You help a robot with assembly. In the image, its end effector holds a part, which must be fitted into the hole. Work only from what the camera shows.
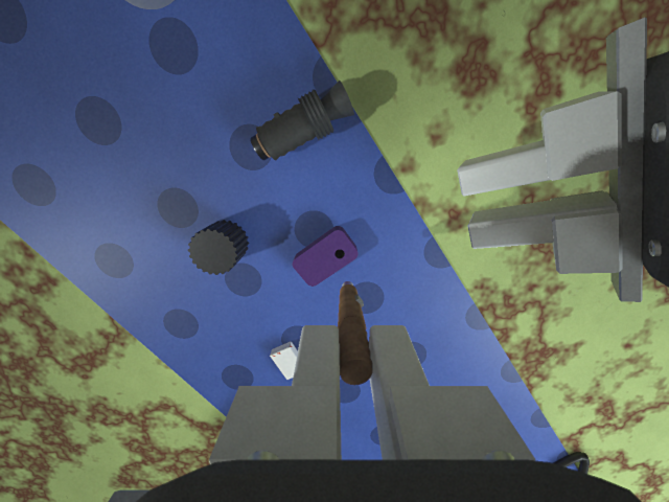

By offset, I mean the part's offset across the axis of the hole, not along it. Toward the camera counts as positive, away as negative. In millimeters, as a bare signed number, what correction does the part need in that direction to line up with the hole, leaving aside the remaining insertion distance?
7
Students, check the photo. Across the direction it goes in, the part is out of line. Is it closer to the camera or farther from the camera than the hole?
Farther
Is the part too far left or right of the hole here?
right
